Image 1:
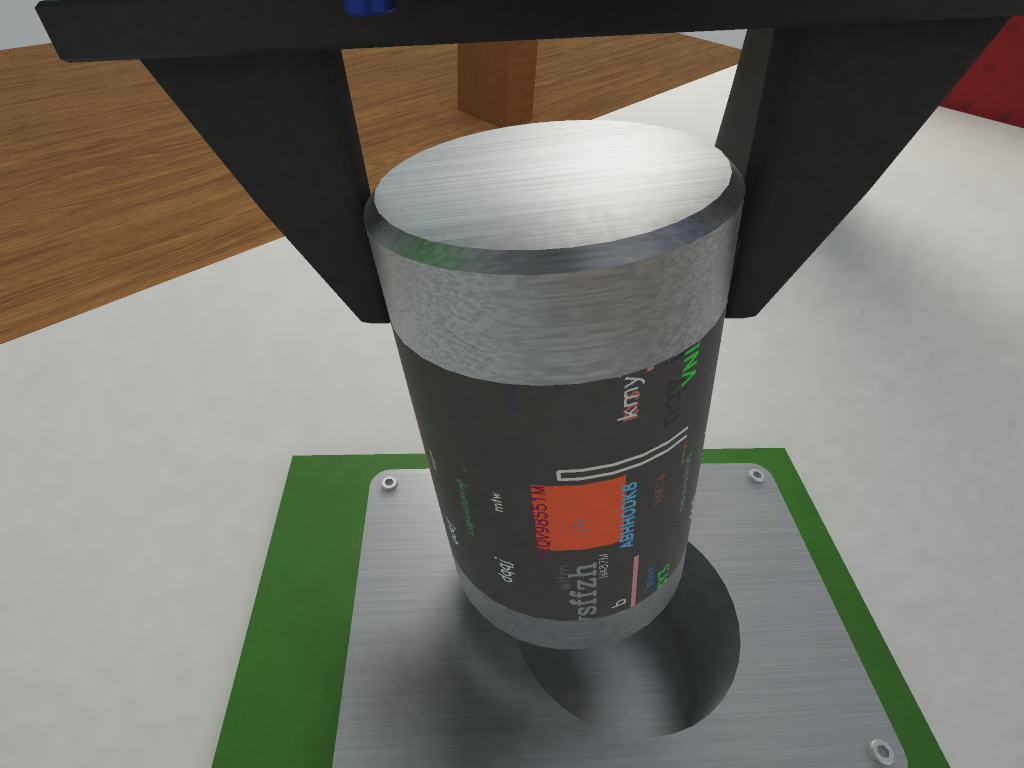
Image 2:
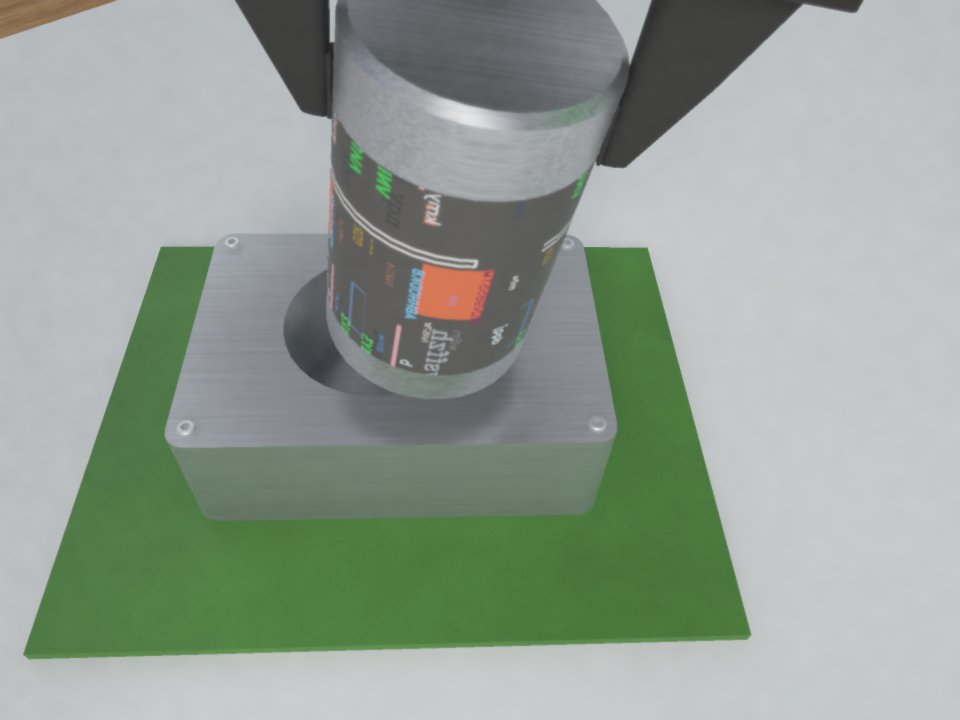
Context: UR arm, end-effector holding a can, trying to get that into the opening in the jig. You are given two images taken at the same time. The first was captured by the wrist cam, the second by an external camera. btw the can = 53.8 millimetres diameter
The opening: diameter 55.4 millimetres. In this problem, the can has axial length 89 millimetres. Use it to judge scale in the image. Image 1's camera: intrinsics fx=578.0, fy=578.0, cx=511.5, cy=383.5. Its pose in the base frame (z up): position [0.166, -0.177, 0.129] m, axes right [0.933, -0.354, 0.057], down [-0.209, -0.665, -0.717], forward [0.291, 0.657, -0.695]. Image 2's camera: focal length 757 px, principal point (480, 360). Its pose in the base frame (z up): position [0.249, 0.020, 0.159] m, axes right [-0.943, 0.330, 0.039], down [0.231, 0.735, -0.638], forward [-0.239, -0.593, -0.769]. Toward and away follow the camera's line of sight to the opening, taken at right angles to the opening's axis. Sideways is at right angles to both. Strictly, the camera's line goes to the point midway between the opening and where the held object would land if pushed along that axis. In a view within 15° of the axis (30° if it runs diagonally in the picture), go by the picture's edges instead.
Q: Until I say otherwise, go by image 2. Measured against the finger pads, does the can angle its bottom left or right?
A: left
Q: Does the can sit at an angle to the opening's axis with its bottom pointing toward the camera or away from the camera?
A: away
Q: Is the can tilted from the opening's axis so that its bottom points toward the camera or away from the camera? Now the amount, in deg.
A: away, 6°
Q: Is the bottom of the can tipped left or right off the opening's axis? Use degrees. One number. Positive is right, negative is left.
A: -8
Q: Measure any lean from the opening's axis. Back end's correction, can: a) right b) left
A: b
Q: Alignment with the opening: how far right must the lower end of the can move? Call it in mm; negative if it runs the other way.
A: -13
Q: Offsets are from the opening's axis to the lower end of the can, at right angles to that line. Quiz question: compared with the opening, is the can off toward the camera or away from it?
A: Toward it
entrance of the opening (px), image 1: (624, 608)
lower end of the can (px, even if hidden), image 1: (567, 542)
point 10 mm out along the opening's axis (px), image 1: (632, 589)
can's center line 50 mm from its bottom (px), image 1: (558, 380)
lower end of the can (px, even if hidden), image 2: (426, 318)
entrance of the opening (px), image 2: (379, 320)
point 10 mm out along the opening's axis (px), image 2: (376, 297)
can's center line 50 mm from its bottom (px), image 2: (454, 182)
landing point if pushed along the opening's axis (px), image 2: (427, 348)
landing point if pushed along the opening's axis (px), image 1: (561, 569)
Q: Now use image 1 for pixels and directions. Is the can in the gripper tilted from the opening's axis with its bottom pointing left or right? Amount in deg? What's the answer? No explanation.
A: right, 10°
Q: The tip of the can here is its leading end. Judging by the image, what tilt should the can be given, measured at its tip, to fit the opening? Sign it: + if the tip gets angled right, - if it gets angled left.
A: -10°
